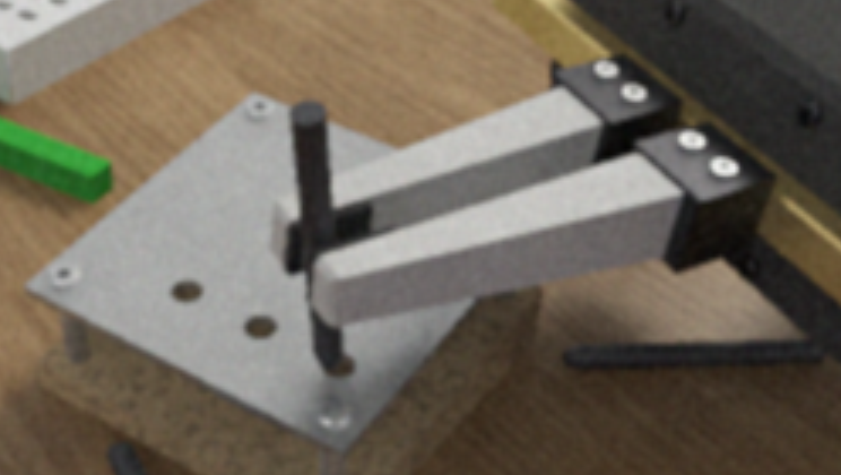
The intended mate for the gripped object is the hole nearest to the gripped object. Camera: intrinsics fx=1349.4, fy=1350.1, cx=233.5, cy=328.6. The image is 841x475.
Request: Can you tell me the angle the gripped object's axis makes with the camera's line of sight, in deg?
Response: 41
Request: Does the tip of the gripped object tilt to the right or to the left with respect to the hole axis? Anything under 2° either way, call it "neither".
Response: Right
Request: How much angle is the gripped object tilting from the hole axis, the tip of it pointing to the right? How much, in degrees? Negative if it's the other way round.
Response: 3
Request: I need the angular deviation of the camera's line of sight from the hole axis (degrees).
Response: 43
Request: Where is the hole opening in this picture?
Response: (338, 365)
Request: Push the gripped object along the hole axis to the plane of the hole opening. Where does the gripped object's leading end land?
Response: (329, 374)
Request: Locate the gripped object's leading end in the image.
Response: (329, 362)
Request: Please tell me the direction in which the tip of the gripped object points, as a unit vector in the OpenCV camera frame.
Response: [0.11, 0.68, 0.73]
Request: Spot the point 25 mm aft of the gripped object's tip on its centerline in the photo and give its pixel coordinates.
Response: (320, 259)
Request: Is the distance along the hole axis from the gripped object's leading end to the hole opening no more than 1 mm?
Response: No
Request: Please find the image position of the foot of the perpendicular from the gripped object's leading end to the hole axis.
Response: (338, 354)
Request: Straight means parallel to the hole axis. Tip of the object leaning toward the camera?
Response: No
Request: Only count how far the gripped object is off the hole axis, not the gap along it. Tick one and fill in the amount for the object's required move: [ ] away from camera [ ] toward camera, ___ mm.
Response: Away from camera, 2.1 mm
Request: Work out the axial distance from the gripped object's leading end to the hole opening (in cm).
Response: 0.29
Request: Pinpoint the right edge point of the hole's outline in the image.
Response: (356, 365)
